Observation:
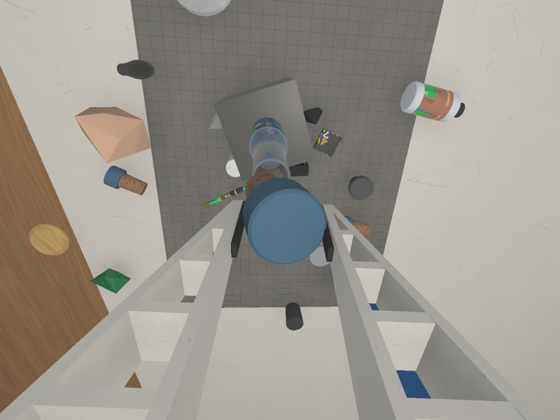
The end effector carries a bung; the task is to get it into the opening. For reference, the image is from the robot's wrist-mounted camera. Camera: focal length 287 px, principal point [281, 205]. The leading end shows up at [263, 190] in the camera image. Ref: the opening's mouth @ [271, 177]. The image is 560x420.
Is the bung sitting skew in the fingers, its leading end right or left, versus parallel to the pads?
left
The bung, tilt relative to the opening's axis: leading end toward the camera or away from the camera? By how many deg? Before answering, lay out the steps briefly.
Leading end at [263, 190]
30 mm back along its center line: [278, 212]
If it were straight, that would be at [264, 220]
The difference has a component of 6.1 px toward the camera
At about 2.37 px/mm, that's 6.1 / 2.37 = 2.6 mm
Its tail end leans asin(2.6 / 30) = 5° that way, so its leading end points away from the camera
Answer: away, 5°
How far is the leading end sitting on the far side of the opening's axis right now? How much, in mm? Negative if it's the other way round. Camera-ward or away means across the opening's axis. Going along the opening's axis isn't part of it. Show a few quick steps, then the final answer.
Leading end at [263, 190], opening at [271, 177]
Gap along the axis ≈ 33.1 mm
Pushed straight in, it lands at [263, 168]
Its miss has a component of 9.0 px toward the camera
Scale that way ≈ 1.65 px/mm
Offset = 9.0 / 1.65 = 5.5 mm
Answer: -5.5
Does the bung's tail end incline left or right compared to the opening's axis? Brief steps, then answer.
Leading end at [263, 190]
30 mm back along its center line: [278, 212]
If it were straight, that would be at [264, 220]
The difference has a component of 14.2 px right
At about 2.67 px/mm, that's 14.2 / 2.67 = 5.3 mm
Its tail end leans asin(5.3 / 30) = 10° that way, so its leading end points left
Answer: right
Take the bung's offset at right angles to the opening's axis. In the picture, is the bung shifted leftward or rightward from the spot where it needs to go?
It's shifted leftward.
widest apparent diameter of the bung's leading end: 37 px
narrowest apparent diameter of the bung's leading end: 35 px
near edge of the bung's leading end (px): [262, 172]
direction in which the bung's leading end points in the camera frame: [-0.24, -0.32, 0.92]
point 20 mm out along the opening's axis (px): [272, 190]
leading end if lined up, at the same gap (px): [273, 200]
